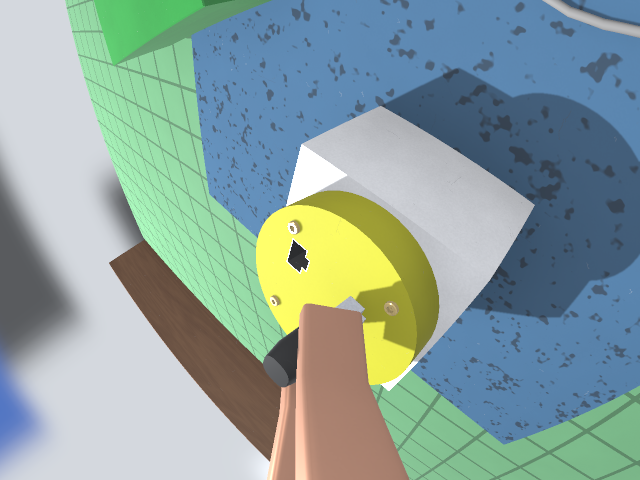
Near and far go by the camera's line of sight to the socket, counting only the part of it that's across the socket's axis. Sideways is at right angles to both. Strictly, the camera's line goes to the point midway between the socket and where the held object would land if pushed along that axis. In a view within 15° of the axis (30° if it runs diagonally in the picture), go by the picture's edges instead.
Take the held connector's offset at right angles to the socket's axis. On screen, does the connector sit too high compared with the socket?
No

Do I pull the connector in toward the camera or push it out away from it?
Push it out away from the camera, 10 mm.

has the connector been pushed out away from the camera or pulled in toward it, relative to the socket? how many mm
pulled in toward the camera, 10 mm

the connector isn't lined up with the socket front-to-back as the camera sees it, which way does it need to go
back, away from the camera
